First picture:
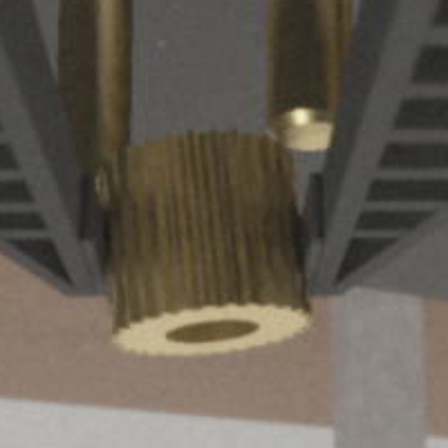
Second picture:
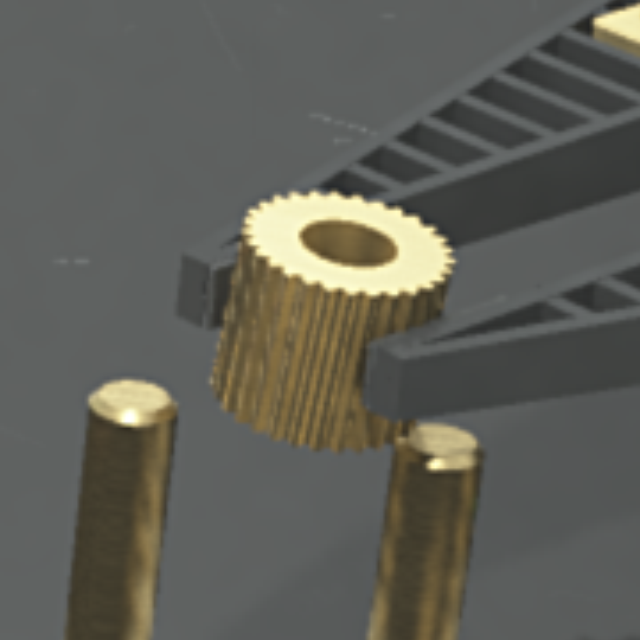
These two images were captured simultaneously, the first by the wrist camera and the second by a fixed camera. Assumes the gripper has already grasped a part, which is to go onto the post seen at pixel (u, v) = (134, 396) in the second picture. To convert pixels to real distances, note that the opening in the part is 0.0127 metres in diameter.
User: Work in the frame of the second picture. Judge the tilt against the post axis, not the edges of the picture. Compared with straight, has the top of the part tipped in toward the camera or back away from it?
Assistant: It has tipped 4 degrees in toward the camera.
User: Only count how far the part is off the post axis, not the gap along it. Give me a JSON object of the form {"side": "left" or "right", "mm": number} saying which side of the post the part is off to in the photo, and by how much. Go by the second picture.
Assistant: {"side": "right", "mm": 23}
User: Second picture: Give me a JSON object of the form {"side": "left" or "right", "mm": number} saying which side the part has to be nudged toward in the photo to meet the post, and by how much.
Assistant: {"side": "left", "mm": 23}
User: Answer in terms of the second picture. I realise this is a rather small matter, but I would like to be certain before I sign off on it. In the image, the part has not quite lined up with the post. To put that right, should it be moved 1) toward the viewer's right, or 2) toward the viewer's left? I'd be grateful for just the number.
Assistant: 2
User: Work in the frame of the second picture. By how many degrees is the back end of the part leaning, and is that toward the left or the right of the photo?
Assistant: 4°, toward the right.
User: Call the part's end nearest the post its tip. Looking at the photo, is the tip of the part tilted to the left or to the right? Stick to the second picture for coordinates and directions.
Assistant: To the left.
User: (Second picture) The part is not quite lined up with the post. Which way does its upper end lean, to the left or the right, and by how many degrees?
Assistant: To the right, 4°
